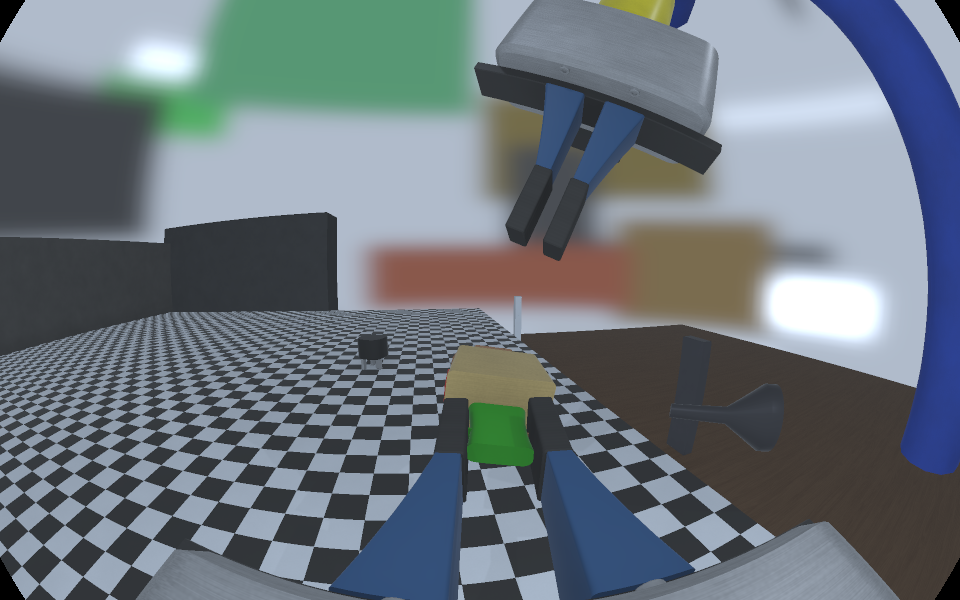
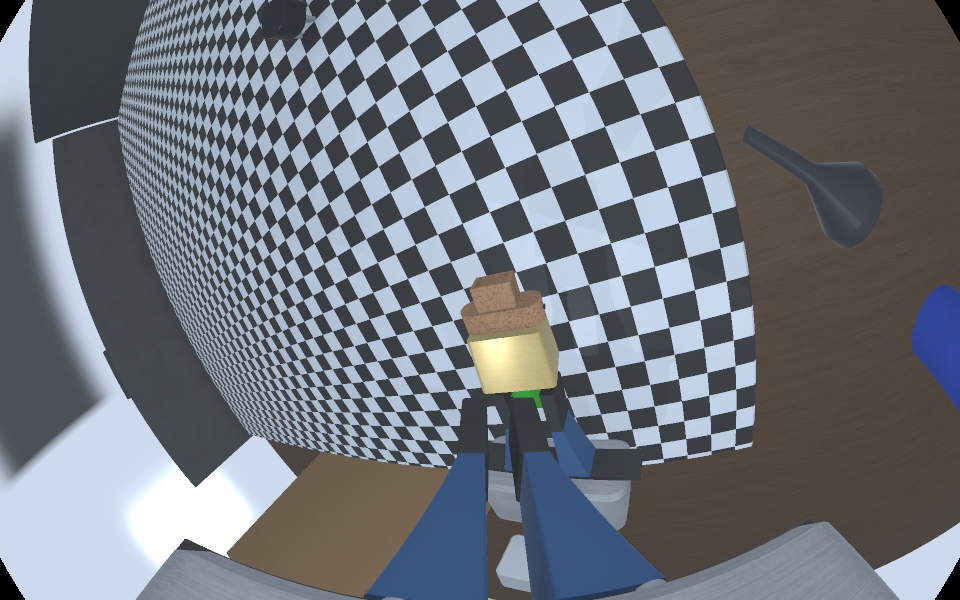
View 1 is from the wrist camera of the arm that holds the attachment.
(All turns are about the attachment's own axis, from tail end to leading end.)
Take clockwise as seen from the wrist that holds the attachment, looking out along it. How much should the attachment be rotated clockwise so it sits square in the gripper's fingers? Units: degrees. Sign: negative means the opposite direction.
-8
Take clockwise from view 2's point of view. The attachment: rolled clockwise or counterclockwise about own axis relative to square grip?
counterclockwise
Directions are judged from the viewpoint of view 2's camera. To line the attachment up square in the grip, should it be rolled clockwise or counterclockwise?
clockwise
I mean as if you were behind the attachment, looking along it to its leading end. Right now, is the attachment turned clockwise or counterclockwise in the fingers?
clockwise
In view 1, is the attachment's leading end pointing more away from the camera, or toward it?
away
